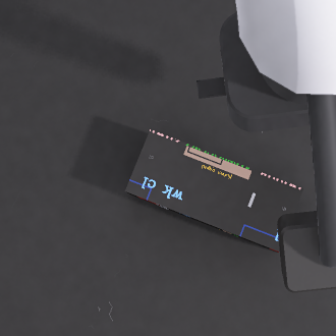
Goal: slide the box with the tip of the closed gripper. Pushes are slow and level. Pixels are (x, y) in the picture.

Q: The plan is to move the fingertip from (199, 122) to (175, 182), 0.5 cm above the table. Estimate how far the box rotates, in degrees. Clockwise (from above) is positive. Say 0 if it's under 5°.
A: -29
